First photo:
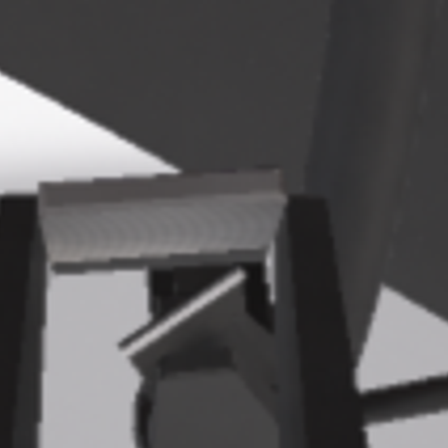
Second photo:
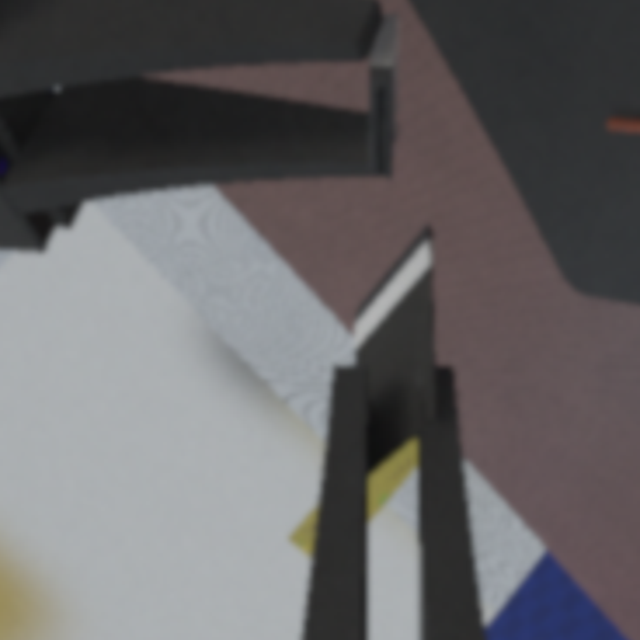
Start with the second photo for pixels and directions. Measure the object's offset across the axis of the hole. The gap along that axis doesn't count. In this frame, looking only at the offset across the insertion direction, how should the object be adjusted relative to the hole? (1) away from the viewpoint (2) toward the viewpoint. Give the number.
1
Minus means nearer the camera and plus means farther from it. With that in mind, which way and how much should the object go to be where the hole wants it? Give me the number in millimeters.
+5.3 mm
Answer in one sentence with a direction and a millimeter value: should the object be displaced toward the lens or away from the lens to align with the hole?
It should be displaced 5.3 mm away from the lens.
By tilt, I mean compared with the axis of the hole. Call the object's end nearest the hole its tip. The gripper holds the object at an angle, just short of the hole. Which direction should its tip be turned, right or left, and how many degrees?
Right, 3 degrees
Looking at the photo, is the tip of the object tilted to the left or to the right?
To the left.
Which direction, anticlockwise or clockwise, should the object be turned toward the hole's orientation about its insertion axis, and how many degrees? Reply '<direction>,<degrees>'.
anticlockwise,29
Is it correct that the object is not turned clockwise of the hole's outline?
No
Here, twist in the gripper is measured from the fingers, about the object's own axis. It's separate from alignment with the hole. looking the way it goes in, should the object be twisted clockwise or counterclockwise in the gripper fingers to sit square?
counterclockwise
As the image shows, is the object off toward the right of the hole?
Yes
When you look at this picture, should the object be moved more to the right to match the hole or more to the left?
left
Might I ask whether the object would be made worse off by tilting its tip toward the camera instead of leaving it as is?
No
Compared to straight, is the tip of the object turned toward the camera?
No
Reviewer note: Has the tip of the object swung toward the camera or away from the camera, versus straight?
The tip has swung 8° away from the camera.
